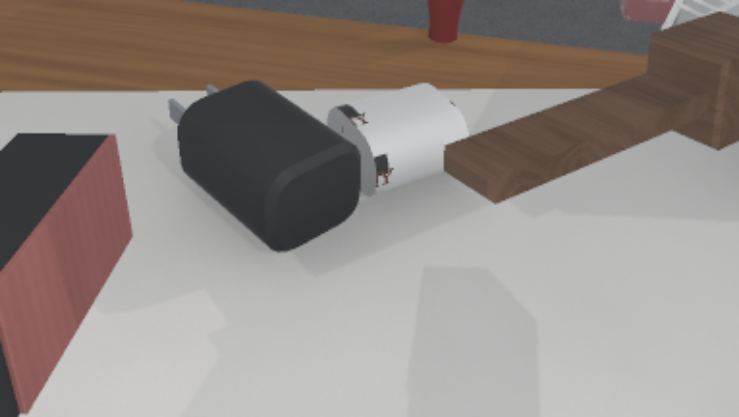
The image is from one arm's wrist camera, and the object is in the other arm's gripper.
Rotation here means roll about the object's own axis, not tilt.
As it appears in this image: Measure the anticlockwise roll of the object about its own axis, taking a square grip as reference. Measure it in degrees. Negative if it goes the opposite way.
+9
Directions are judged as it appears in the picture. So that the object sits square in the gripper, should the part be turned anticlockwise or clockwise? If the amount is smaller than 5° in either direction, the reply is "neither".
clockwise
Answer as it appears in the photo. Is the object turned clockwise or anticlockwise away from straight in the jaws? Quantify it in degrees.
9° anticlockwise
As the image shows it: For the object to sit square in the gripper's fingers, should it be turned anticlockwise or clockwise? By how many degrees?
9° clockwise
